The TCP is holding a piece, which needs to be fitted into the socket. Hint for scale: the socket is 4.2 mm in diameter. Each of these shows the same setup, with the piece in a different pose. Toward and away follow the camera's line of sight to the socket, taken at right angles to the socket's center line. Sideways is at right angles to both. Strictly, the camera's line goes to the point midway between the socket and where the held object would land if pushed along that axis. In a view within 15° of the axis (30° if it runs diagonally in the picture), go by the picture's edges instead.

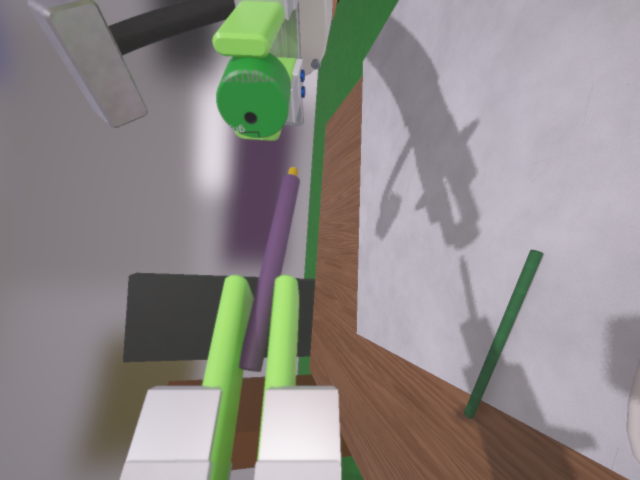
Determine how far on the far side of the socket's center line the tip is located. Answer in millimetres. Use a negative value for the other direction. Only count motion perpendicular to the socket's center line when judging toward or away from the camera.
18.0
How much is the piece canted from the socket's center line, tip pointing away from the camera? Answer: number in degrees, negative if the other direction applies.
-8.6
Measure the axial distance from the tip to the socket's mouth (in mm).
0.9 mm

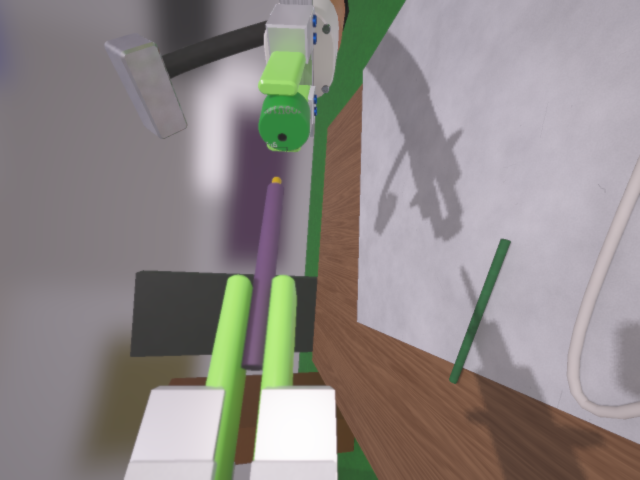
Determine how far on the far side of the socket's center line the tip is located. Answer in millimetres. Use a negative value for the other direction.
0.0
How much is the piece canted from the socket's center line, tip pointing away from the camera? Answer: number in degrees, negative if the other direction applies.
0.0
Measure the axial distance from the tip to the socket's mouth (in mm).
29.9 mm

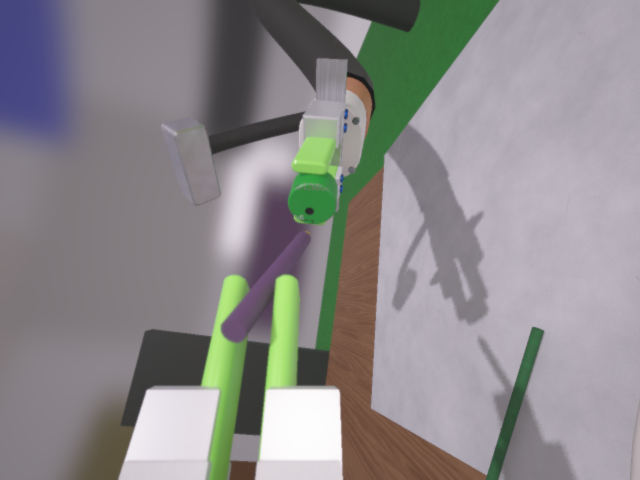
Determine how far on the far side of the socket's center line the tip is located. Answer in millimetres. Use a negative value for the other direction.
4.0
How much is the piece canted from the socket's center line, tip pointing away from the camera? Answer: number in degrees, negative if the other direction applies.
18.2
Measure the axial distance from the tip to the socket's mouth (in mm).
13.7 mm

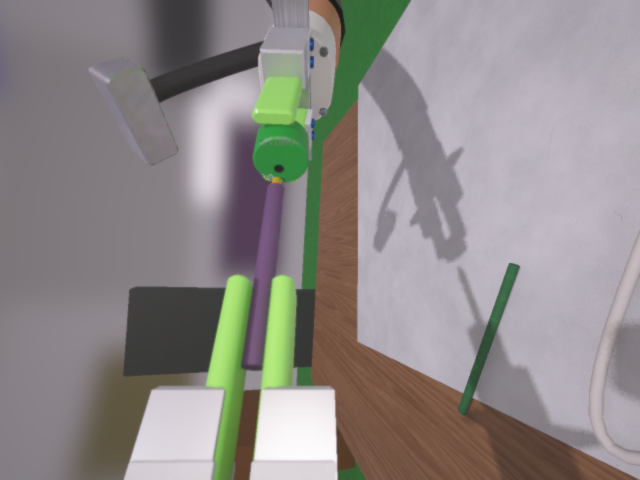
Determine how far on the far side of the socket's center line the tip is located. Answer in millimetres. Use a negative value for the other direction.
-1.6
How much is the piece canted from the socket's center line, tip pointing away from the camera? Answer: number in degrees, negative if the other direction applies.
-2.0
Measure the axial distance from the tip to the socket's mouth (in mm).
9.6 mm

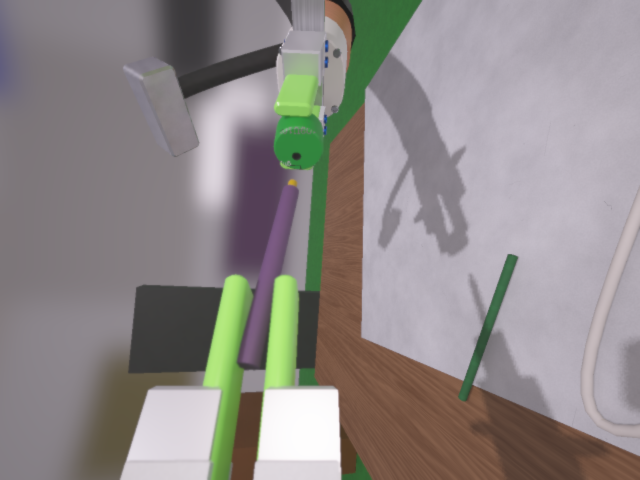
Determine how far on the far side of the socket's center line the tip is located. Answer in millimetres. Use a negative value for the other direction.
-5.5
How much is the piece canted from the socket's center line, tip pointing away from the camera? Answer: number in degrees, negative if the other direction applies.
-2.1
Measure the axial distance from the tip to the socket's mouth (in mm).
26.6 mm

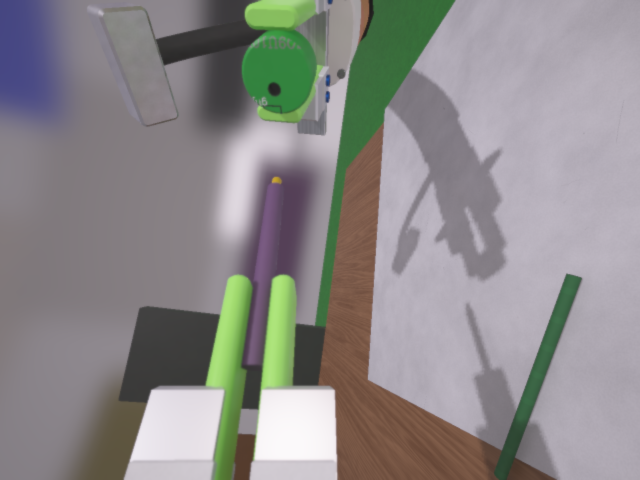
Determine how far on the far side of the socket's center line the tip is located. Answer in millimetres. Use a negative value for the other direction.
31.8
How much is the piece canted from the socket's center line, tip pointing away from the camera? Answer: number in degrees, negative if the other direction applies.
-6.5
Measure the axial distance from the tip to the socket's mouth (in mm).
2.2 mm

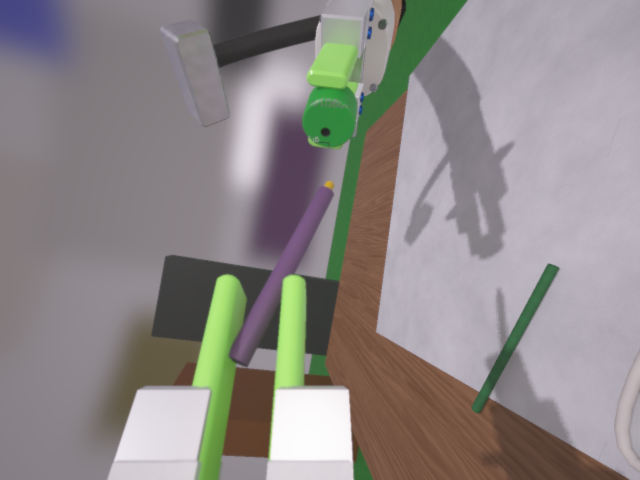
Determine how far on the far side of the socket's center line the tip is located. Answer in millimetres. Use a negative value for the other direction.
3.9
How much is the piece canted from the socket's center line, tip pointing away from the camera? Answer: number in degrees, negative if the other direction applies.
-3.4
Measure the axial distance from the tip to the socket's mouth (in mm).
29.0 mm

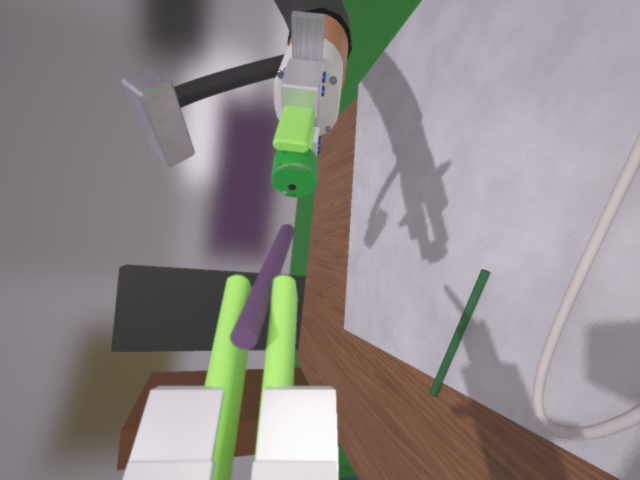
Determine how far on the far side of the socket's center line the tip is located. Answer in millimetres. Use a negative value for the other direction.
-1.1
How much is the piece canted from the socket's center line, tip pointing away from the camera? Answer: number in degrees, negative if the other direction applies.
29.0
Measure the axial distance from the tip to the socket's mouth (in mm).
27.2 mm
